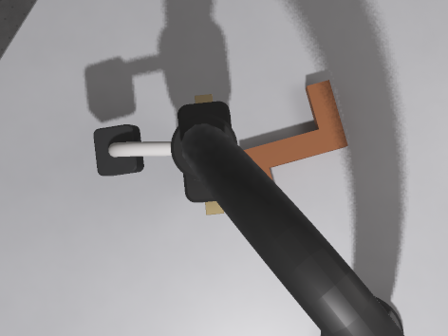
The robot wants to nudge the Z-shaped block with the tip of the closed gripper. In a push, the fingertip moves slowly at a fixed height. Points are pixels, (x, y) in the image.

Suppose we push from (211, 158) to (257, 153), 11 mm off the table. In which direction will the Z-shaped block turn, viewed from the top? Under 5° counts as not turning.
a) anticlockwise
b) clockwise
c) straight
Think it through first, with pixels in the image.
In the image, it goes mostly right.
The center of mass is at (293, 149).
The push's line passes through the center of mass.
Pushing right, through the center of mass, slides it with almost no turn.
Answer: c
